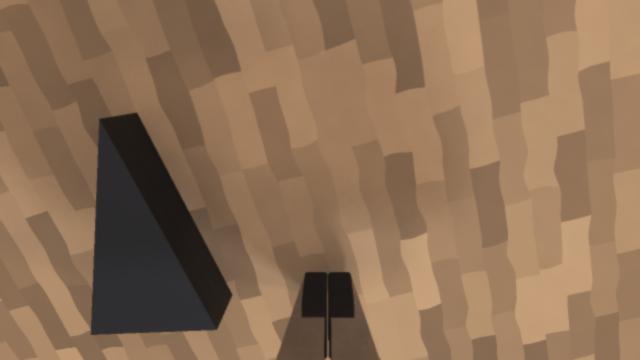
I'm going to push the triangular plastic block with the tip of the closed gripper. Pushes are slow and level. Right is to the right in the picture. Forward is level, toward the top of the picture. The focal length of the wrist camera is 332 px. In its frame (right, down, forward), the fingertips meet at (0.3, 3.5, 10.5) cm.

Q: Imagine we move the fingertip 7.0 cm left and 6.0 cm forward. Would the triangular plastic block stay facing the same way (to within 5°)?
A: No
